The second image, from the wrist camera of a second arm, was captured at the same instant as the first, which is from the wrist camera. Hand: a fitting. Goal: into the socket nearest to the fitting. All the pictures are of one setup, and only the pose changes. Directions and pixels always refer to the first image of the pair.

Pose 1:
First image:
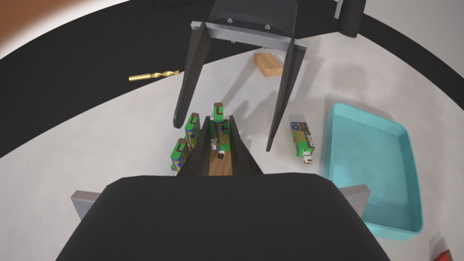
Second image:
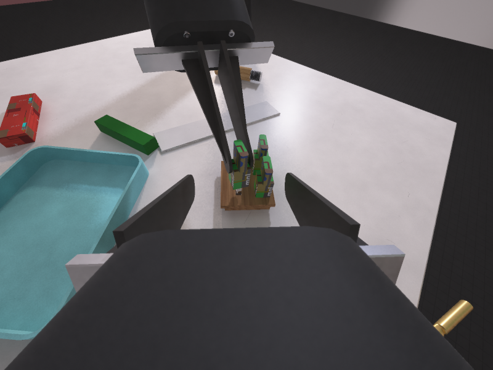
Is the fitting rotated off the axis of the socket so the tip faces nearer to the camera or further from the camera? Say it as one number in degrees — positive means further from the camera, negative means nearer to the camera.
+3

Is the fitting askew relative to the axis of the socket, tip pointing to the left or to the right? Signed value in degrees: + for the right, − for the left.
+2

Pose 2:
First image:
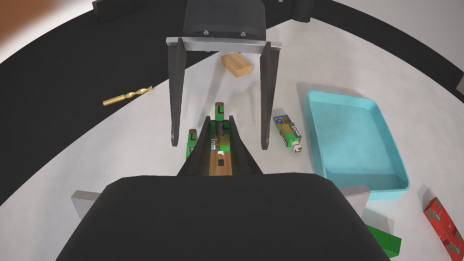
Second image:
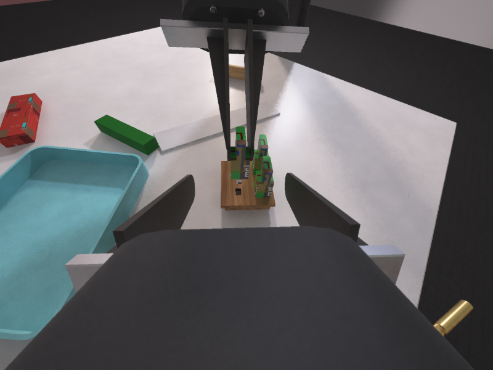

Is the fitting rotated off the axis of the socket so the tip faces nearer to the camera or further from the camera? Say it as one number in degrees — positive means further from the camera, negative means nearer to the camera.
0

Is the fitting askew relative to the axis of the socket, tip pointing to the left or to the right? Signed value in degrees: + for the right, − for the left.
0

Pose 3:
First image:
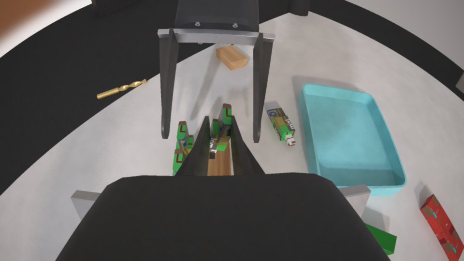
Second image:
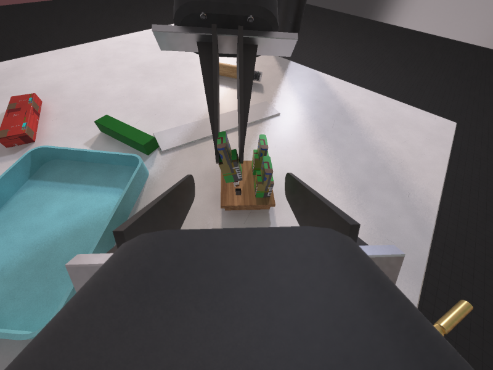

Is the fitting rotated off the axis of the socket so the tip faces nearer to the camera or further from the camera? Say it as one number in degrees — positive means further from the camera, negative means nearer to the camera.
+5

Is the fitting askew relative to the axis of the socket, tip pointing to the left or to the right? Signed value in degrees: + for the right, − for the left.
-13
